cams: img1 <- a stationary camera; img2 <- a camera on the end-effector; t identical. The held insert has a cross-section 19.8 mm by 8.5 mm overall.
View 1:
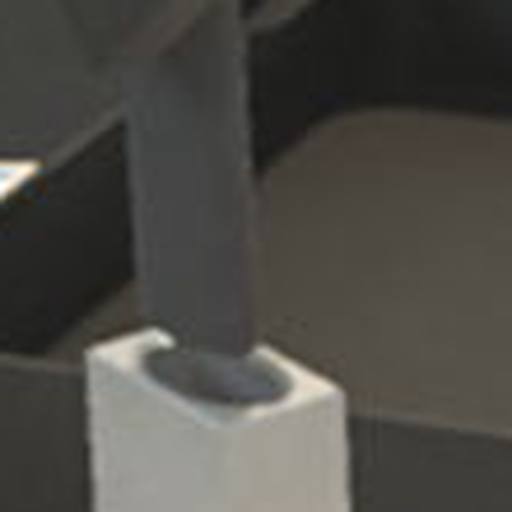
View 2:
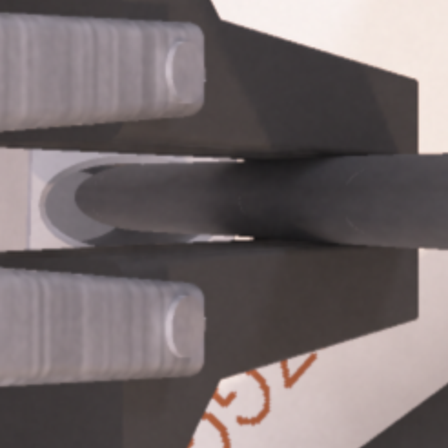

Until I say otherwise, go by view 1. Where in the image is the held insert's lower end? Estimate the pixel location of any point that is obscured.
x=199, y=333
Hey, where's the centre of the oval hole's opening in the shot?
x=212, y=368
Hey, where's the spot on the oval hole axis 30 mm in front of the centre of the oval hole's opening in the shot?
x=199, y=112
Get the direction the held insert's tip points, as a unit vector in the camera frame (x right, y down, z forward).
[0.06, 0.95, 0.30]
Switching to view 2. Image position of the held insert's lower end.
x=150, y=197
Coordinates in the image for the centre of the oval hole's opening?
x=136, y=207
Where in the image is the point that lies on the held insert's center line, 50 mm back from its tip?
x=332, y=199
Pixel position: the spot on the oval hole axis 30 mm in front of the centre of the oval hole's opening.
x=223, y=208
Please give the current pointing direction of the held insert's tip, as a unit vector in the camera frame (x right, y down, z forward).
[-0.56, -0.01, 0.83]
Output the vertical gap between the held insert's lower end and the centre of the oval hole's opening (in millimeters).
4 mm
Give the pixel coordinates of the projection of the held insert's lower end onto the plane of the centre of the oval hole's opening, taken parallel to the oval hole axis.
x=138, y=197
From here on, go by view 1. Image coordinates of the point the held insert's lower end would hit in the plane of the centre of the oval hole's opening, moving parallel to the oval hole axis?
x=201, y=370
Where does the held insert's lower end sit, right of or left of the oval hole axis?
Left
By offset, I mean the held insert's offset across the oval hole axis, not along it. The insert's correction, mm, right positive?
1 mm
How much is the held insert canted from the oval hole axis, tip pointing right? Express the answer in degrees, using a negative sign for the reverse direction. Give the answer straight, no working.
1
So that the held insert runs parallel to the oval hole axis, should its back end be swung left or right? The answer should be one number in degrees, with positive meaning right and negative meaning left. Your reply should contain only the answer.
1
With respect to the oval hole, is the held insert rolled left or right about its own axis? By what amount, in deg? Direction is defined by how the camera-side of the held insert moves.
Right, 1 deg
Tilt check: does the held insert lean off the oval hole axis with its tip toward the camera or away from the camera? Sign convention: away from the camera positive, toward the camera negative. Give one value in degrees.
-1
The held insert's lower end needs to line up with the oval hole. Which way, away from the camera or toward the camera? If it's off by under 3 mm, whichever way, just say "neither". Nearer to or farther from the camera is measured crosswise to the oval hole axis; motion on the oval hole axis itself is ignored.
neither
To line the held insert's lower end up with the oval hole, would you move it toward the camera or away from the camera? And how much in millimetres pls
0 mm
